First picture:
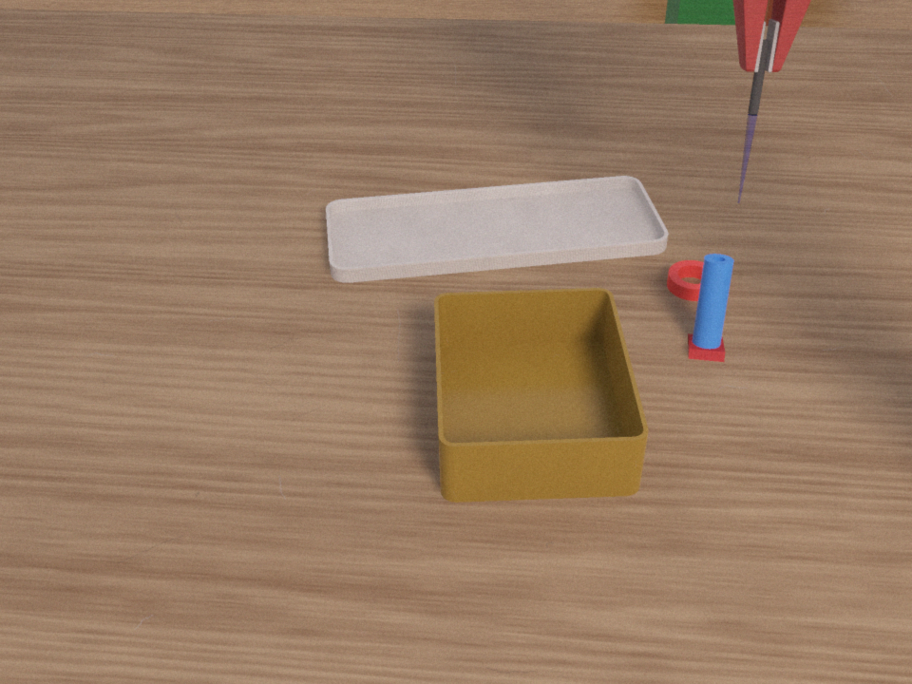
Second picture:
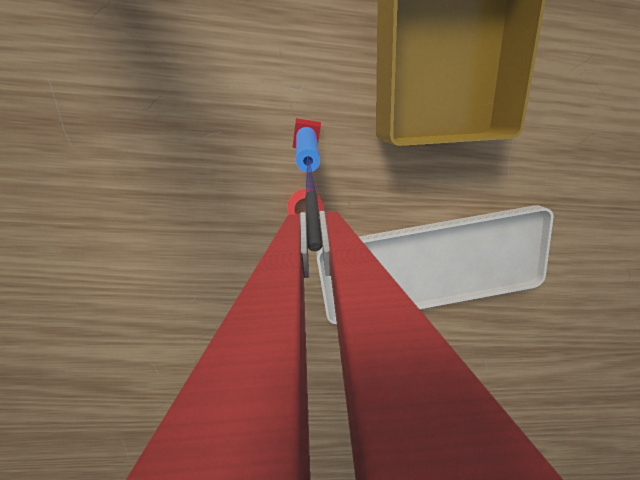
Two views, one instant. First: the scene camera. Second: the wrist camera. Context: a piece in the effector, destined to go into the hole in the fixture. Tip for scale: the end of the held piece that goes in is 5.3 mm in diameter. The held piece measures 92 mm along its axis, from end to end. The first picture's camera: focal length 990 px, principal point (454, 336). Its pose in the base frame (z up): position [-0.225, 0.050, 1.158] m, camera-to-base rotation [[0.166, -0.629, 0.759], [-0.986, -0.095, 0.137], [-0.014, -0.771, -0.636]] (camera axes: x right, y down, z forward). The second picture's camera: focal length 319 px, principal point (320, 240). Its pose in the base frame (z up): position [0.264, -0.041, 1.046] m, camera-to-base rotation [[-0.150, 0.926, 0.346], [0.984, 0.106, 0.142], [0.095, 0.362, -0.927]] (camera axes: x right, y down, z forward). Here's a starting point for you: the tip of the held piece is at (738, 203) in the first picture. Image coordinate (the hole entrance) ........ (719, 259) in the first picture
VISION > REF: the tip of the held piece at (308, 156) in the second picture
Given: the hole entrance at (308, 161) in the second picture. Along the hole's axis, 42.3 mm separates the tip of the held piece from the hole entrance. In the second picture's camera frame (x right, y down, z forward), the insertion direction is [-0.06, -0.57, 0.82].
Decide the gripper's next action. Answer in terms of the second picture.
Move the piece 18.7 mm farther from the camera. Then slide it straight in.
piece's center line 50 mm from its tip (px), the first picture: (752, 116)
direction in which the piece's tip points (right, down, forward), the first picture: [-0.03, 0.90, 0.44]
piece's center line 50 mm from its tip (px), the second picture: (311, 194)
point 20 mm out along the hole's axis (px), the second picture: (308, 171)
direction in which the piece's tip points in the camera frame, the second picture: [-0.06, -0.57, 0.82]
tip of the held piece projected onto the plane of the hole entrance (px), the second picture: (306, 135)
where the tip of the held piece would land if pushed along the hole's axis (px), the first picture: (727, 270)
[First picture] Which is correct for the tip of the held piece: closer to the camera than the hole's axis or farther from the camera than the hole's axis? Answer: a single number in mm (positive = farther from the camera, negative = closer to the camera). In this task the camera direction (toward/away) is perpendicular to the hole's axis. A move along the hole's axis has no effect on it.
-17.7
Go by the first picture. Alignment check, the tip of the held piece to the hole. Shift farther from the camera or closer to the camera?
farther
